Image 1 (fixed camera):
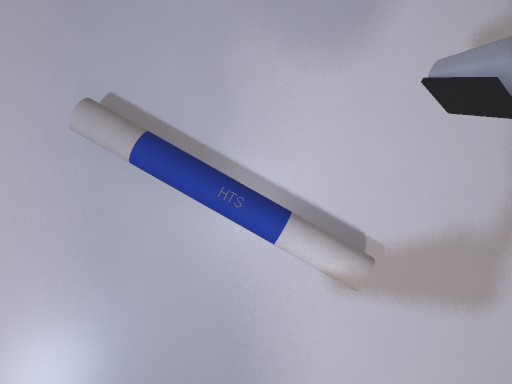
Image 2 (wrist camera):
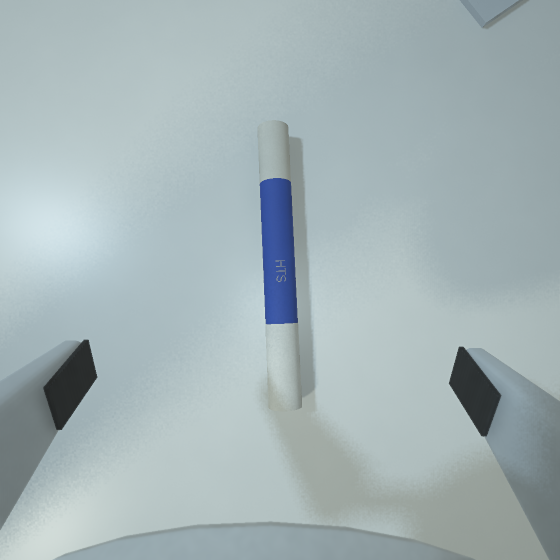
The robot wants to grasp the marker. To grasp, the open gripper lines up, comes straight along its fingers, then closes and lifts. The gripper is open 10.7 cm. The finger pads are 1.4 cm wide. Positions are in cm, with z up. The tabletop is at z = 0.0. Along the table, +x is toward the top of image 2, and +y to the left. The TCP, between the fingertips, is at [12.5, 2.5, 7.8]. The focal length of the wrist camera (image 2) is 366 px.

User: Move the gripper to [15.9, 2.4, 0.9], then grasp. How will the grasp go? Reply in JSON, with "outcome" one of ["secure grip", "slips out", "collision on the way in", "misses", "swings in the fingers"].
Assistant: {"outcome": "secure grip"}

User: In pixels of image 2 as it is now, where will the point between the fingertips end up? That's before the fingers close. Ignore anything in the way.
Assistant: [276, 274]
